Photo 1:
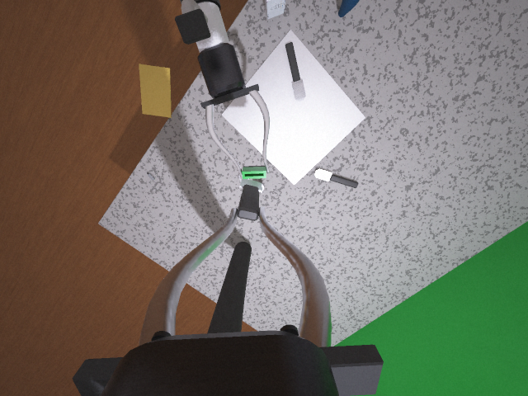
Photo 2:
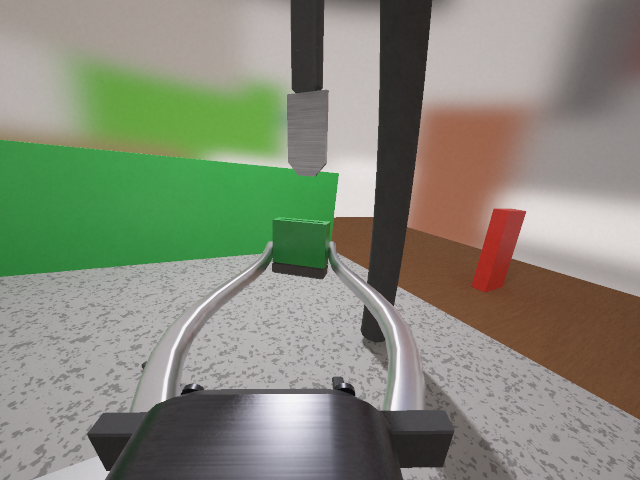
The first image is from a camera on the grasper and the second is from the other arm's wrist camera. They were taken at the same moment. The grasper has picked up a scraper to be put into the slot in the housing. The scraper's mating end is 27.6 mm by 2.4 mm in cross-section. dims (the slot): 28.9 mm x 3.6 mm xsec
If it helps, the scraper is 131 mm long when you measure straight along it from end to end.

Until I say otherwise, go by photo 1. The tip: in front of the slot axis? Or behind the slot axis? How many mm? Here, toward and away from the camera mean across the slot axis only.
Behind, 0.5 mm

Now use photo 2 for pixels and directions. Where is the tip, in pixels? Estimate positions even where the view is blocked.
x=306, y=175

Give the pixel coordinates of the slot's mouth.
x=301, y=220

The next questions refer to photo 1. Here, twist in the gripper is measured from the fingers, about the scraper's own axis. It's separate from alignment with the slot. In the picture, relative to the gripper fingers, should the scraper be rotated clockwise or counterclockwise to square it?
It should be rotated counterclockwise.

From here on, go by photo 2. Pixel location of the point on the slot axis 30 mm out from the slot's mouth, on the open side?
x=303, y=174

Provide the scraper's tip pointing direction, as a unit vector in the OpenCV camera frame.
[-0.02, 0.95, 0.31]

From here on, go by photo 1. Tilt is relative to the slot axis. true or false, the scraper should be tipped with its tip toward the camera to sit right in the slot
true

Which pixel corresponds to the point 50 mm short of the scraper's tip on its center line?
x=250, y=189

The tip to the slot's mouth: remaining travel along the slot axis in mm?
29.1 mm

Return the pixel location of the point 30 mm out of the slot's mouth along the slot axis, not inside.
x=253, y=180

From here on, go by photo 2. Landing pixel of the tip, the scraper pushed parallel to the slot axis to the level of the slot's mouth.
x=305, y=220

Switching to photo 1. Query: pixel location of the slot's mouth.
x=254, y=174

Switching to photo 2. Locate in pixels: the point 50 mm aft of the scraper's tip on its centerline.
x=307, y=87

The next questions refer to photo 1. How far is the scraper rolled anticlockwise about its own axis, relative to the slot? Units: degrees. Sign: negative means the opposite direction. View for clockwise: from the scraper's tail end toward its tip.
-16

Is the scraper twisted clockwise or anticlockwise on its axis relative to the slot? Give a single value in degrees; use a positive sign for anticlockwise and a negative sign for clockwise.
-16

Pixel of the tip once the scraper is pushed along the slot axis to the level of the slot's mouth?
x=252, y=175

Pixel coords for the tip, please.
x=251, y=180

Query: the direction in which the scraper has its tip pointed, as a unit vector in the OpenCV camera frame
[-0.03, -0.29, 0.96]
